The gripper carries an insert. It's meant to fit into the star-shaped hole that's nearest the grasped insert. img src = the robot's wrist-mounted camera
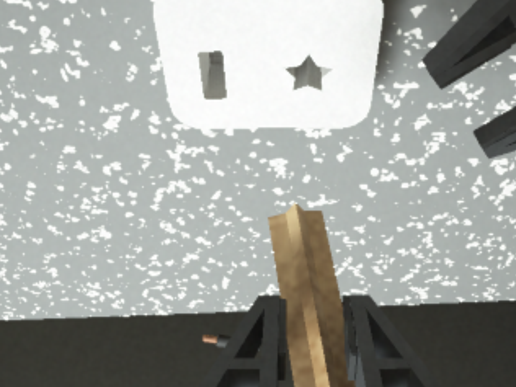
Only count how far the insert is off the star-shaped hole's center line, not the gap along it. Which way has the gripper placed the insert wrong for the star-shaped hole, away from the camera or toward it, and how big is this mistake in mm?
Toward the camera, 7.3 mm.
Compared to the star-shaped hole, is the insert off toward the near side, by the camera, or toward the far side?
Toward the near side, 7.3 mm.
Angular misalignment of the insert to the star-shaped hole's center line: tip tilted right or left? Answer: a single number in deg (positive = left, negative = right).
8
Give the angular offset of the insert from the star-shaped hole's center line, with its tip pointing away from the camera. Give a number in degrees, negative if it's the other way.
-5
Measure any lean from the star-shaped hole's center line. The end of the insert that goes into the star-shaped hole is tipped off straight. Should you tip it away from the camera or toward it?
away
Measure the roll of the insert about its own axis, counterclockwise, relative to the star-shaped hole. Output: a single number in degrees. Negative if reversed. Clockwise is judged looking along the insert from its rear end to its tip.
0
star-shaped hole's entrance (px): (308, 75)
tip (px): (294, 218)
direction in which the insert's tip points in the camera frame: [-0.15, -0.90, 0.42]
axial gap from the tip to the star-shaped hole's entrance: 73.3 mm
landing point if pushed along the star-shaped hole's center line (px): (294, 59)
